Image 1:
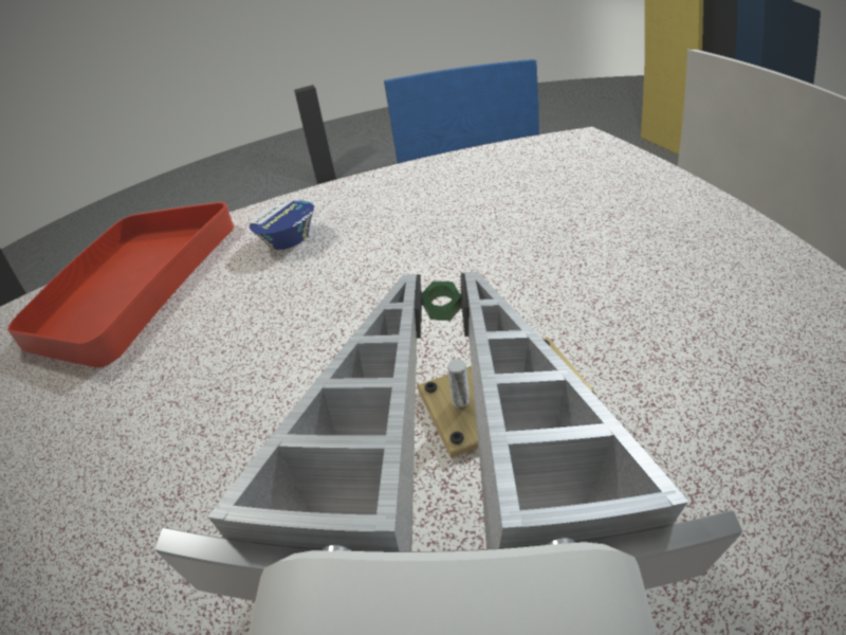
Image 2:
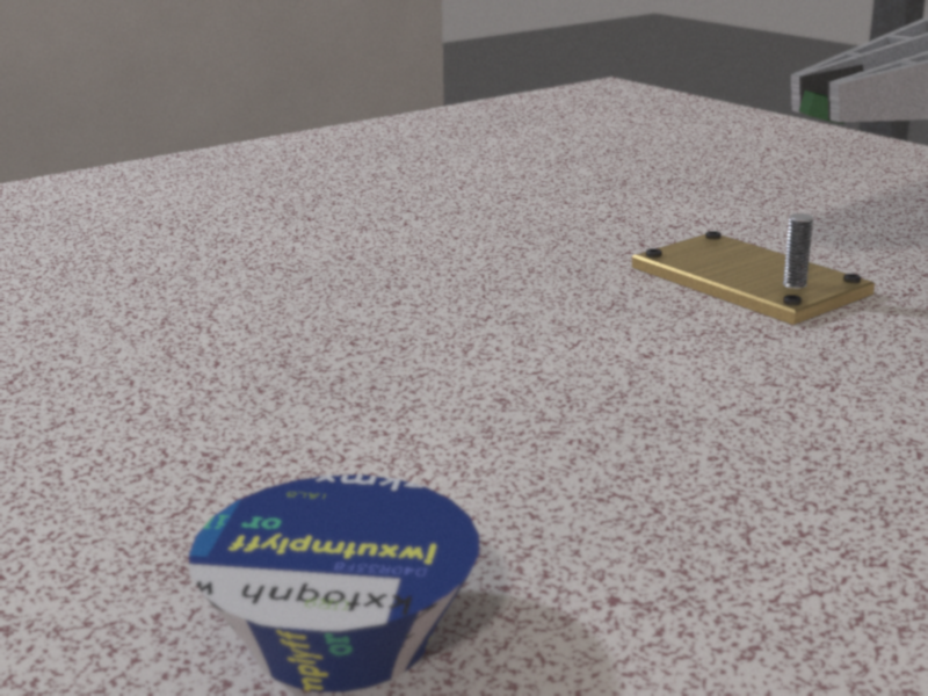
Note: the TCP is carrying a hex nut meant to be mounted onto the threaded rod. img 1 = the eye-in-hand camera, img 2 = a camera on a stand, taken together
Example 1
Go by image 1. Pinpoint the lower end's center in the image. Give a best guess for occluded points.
(442,306)

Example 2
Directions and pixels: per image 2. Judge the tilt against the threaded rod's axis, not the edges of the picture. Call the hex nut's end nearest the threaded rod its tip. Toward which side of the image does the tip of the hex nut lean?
Left

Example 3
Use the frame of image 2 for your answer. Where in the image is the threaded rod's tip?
(801,216)

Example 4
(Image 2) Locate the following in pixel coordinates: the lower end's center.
(821,117)

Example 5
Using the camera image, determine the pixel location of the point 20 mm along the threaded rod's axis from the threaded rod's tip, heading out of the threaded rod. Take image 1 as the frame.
(452,329)

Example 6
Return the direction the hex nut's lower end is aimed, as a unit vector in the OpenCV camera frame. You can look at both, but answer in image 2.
[-0.24, 0.92, 0.31]

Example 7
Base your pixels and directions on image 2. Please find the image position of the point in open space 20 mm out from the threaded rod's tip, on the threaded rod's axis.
(807,157)

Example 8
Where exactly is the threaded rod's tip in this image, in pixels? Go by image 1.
(456,365)

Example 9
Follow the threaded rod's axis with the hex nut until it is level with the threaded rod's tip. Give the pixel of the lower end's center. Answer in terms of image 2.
(810,218)

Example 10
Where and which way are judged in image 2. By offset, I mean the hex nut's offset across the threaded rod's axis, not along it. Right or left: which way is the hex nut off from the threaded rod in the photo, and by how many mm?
Right, 2.9 mm

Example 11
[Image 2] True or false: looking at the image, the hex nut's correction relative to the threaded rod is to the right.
False

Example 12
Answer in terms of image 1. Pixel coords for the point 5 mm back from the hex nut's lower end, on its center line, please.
(441,298)

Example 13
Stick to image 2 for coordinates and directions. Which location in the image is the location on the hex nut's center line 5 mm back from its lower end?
(826,102)

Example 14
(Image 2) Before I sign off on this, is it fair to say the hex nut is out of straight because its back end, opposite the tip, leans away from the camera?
Yes

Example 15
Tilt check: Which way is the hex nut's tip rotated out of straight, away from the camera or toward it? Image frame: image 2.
The tip is rotated 9° toward the camera.

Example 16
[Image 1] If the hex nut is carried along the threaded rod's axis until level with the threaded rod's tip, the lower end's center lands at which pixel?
(450,368)

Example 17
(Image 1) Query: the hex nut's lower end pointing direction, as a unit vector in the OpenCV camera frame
[0.12, 0.58, 0.81]

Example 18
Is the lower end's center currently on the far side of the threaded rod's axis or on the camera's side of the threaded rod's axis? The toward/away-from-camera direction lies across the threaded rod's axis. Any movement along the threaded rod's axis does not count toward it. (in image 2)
camera's side

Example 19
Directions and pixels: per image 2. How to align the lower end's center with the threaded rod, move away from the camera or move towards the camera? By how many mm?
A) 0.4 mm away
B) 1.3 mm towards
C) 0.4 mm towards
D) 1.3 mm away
D

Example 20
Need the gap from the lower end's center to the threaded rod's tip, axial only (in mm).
33.2 mm
